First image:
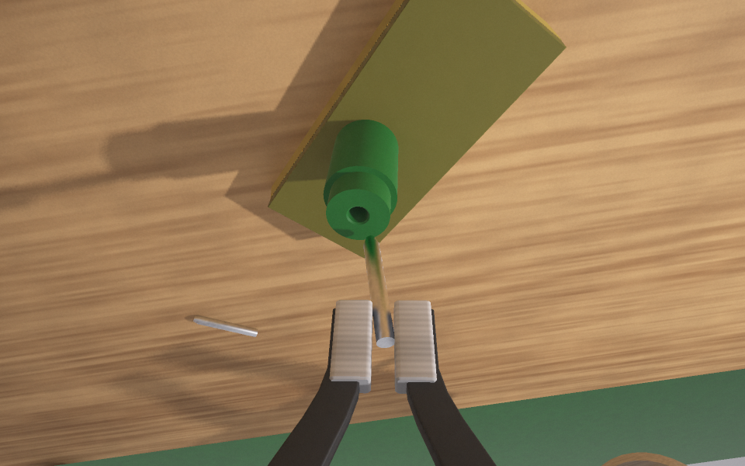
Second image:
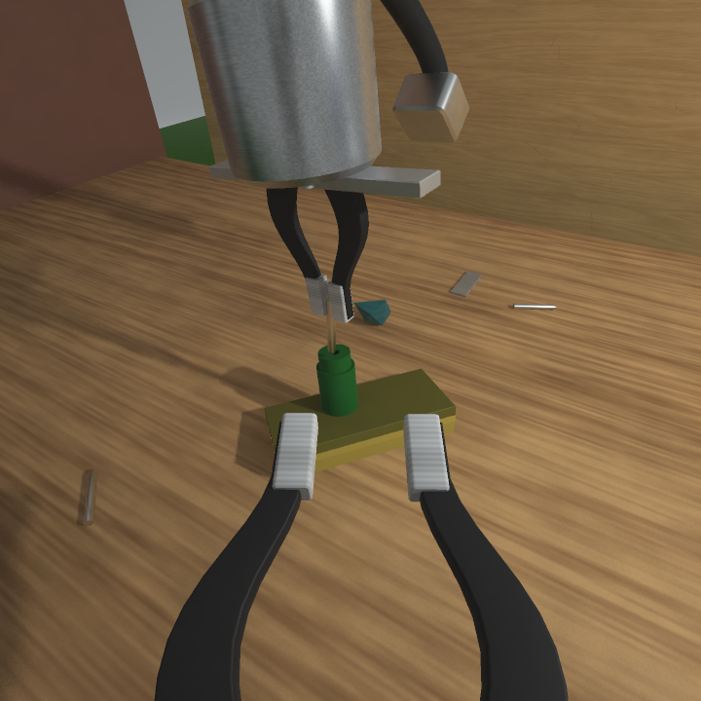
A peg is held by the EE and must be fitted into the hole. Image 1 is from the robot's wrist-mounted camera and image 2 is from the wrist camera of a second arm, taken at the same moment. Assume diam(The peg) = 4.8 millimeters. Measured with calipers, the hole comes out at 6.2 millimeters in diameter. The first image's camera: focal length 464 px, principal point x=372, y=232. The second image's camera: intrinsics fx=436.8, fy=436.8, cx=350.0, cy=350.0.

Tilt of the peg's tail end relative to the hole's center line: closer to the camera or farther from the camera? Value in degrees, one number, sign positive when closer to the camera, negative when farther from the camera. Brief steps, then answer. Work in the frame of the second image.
Tip at x=331, y=353
30 mm back along its center line: x=331, y=309
If it were straight, that would be at x=326, y=305
The difference has a component of 3.6 px closer to the camera
At about 0.76 px/mm, that's 3.6 / 0.76 = 4.7 mm
Its tail end leans asin(4.7 / 30) = 9° that way, so its tip points farther from the camera
So: 9

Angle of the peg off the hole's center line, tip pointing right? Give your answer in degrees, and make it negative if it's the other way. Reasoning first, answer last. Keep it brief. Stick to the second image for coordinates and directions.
Tip at x=331, y=353
30 mm back along its center line: x=331, y=309
If it were straight, that would be at x=326, y=305
The difference has a component of 4.1 px right
At about 1.86 px/mm, that's 4.1 / 1.86 = 2.2 mm
Its tail end leans asin(2.2 / 30) = 4° that way, so its tip points left
So: -4

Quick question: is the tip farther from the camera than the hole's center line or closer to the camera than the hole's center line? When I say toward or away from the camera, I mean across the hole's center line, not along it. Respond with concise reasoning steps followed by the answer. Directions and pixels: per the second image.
The second image: tip at x=331, y=353, hole at x=334, y=351
The first image: tip at x=370, y=238, hole at x=358, y=215
Let g be the gap along the axis, d the offset away from the second image's camera, and s the offset to the right in the second image
s ≈ -1.3 mm
In the second image it looks -0.7 mm out along the axis: 0.87 g + 0.5 d = -0.7
In the first image it looks 6.4 mm out along the axis: 0.62 g - 0.51 d - 0.6 s = 6.4
Solving: g = 3.3 mm, d = -7.1 mm
So: Closer

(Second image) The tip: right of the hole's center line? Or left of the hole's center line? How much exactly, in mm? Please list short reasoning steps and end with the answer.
Tip at x=331, y=353, hole at x=334, y=351
Gap along the axis ≈ 3.3 mm
Pushed straight in, it lands at x=332, y=358
Its miss has a component of 2.2 px left
Scale that way ≈ 1.7 px/mm
Offset = 2.2 / 1.7 = 1.3 mm
So: 1.3 mm left
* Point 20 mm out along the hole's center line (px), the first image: x=352, y=261
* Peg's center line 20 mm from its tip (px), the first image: x=378, y=290
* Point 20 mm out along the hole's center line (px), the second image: x=330, y=321
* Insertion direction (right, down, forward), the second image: [0.08, 0.86, 0.50]
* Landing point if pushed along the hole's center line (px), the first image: x=371, y=231

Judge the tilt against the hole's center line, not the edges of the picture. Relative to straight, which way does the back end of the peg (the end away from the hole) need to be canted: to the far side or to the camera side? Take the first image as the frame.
Camera side

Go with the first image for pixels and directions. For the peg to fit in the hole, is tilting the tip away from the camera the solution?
Yes

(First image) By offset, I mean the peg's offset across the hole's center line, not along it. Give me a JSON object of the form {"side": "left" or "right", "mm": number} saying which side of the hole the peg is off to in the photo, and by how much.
{"side": "right", "mm": 4.4}
